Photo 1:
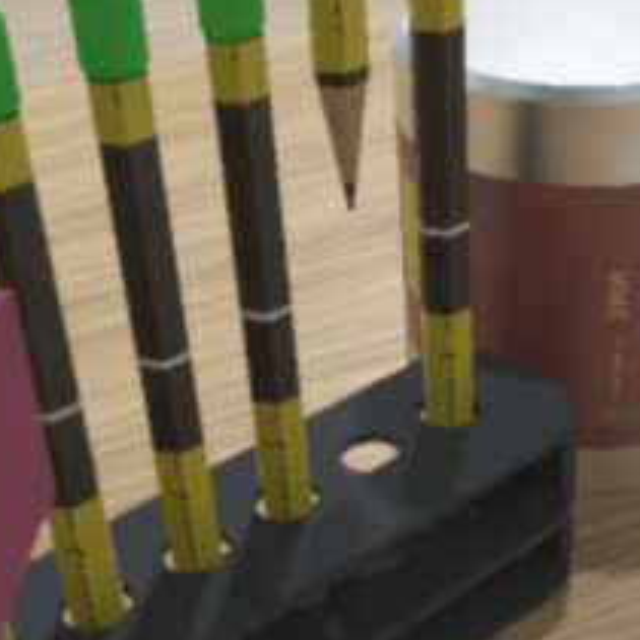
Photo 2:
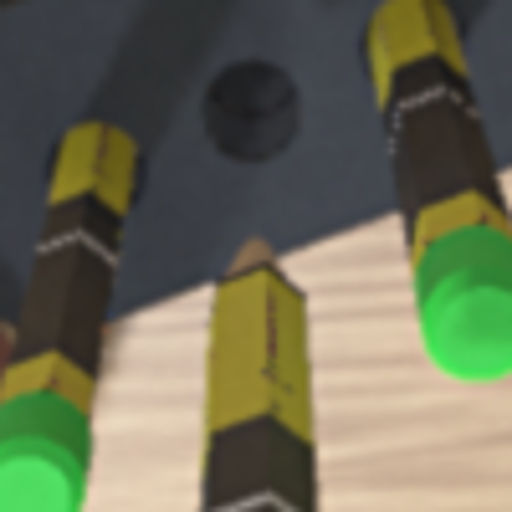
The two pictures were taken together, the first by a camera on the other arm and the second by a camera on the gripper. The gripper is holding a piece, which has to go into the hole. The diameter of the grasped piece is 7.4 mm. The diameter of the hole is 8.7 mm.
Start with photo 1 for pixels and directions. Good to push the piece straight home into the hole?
Yes. It's lined up and straight, so slide it straight in.
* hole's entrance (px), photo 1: [371, 450]
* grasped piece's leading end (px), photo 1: [351, 210]
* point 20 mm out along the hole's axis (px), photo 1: [362, 328]
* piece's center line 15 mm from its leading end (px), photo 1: [342, 97]
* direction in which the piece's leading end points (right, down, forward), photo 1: [0.05, 0.82, 0.57]
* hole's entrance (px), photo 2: [251, 111]
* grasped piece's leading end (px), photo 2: [256, 237]
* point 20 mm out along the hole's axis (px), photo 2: [251, 173]
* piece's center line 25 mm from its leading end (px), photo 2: [256, 349]
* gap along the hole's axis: 37.3 mm
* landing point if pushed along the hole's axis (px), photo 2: [256, 111]
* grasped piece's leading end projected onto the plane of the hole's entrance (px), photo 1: [368, 451]
